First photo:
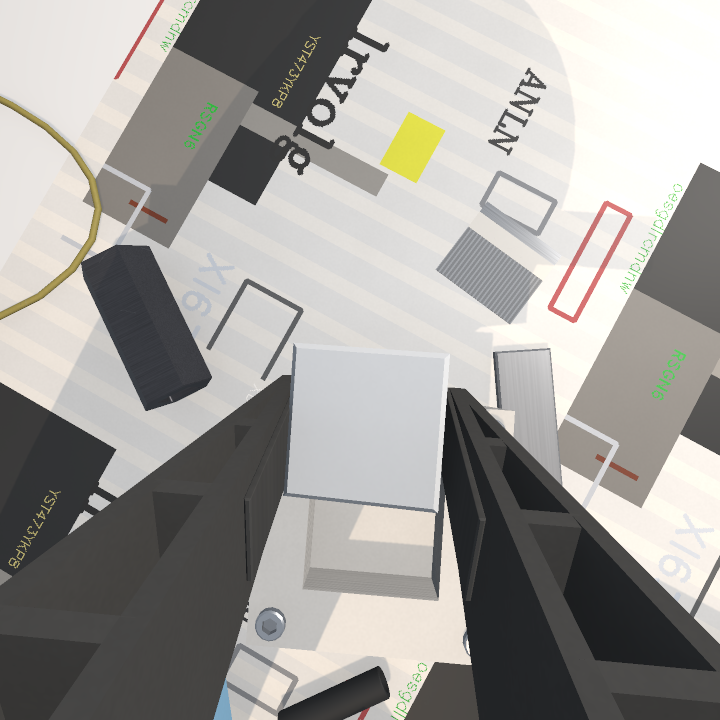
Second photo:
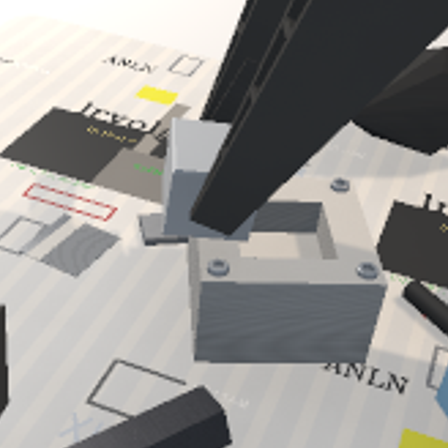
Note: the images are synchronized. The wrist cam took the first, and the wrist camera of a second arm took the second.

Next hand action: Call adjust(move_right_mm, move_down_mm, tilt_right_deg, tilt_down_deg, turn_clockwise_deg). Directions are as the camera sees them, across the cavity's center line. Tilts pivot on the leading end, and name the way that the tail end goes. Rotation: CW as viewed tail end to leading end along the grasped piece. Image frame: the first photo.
adjust(-0.7, 27.2, 6, -4, 0)

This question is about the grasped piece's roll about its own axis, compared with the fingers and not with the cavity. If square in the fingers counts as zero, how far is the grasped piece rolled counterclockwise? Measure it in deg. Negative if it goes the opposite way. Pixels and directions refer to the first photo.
0

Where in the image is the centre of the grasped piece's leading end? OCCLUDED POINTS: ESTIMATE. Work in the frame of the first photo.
[378, 409]

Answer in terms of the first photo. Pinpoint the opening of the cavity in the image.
[375, 525]

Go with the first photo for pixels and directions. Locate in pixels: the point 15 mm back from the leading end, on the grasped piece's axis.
[370, 418]

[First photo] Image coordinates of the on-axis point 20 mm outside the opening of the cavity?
[375, 555]

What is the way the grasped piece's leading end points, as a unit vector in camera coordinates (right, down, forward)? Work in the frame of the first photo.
[0.13, -0.01, 0.99]

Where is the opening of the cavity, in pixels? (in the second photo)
[283, 228]

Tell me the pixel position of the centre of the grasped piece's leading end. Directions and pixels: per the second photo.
[203, 211]

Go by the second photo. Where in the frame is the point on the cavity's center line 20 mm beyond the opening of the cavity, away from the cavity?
[292, 177]

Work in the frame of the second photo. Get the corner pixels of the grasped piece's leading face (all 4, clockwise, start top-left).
[164, 182], [239, 189], [244, 241], [165, 234]

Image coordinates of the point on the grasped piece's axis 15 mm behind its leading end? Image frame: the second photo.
[211, 174]

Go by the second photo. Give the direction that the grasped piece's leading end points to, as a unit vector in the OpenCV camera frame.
[-0.17, 0.68, 0.71]

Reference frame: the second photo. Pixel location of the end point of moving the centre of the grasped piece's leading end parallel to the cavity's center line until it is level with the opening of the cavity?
[202, 228]

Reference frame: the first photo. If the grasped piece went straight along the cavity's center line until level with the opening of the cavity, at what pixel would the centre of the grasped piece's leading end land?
[377, 408]
